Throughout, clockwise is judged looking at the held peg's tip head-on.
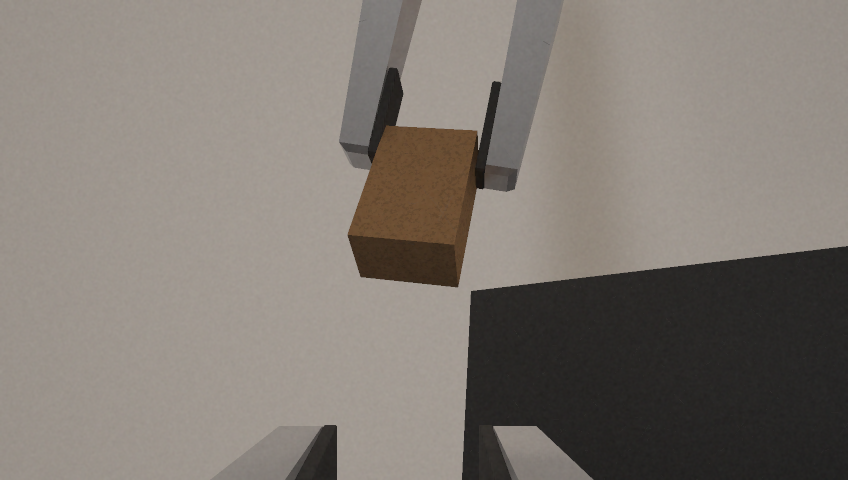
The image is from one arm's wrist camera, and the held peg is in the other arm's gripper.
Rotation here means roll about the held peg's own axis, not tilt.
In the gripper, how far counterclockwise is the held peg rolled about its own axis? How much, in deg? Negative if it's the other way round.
5.1
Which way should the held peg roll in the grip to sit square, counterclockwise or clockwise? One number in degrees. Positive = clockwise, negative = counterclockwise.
5.1
